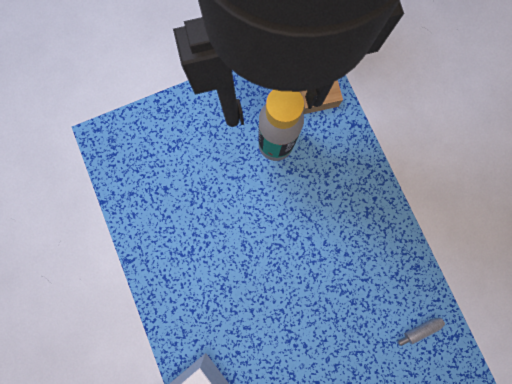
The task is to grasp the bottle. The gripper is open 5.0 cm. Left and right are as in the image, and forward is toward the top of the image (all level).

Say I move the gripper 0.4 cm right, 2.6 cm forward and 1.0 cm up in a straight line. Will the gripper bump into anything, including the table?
No.
